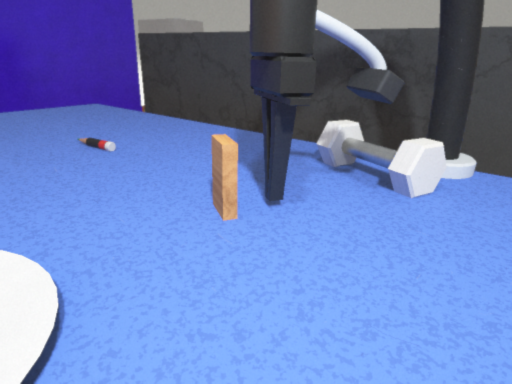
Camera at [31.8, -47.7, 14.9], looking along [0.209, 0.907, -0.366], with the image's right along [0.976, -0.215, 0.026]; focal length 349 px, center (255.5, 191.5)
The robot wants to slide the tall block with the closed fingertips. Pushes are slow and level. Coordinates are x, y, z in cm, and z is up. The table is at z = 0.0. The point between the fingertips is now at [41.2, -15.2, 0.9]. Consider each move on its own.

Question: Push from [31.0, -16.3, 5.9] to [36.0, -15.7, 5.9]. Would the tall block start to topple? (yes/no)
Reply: yes

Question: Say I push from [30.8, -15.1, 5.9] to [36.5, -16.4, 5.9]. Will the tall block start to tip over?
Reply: Yes
